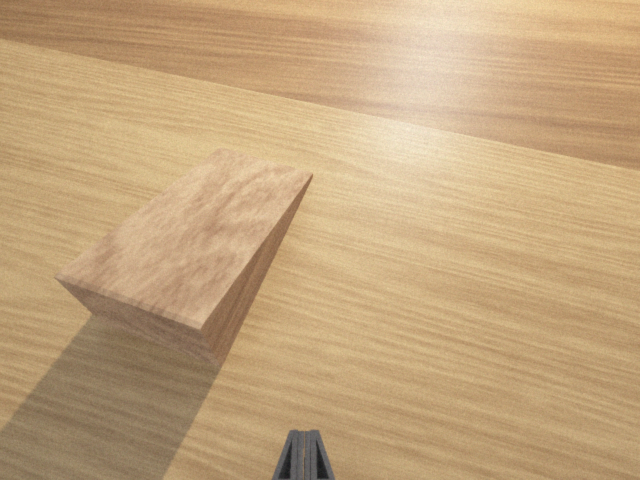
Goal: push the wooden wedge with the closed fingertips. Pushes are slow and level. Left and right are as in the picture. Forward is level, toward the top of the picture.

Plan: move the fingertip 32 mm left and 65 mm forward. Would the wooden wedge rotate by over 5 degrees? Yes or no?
No
